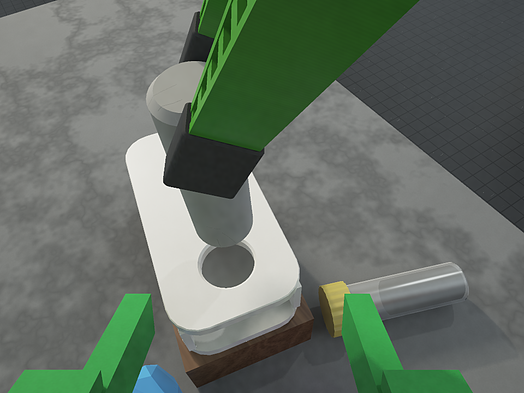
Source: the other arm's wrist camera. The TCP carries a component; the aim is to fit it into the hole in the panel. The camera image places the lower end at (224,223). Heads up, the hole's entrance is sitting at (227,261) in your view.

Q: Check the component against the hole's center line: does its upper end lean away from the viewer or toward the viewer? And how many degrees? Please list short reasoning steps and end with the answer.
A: If it were straight, the component would be seen about 34° from end-on
It's seen about 30° from end-on
Its upper end leans 34 - 30 = 4° toward the viewer, so its lower end points away from the viewer
Final answer: toward, 4 degrees
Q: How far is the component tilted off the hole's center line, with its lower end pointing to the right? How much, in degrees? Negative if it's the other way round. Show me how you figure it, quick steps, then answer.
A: Lower end at (224,223)
50 mm back along its center line: (199,126)
If it were straight, that would be at (202,114)
The difference has a component of 4.5 px to the left
At about 4.03 px/mm, that's 4.5 / 4.03 = 1.1 mm
Its upper end leans asin(1.1 / 50) = 1° that way, so its lower end points to the right
Final answer: 1
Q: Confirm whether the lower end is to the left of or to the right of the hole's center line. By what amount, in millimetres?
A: right, 2.0 mm
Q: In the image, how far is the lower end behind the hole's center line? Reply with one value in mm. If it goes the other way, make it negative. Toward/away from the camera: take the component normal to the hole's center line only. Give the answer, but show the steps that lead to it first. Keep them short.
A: Lower end at (224,223), hole at (227,261)
Gap along the axis ≈ 19.0 mm
Pushed straight in, it lands at (230,250)
Its miss has a component of 10.3 px away from the viewer
Scale that way ≈ 2.28 px/mm
Offset = 10.3 / 2.28 = 4.5 mm
Final answer: 4.5
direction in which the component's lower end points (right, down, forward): [0.04, 0.53, 0.84]
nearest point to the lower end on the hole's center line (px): (221,235)
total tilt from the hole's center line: 5 degrees
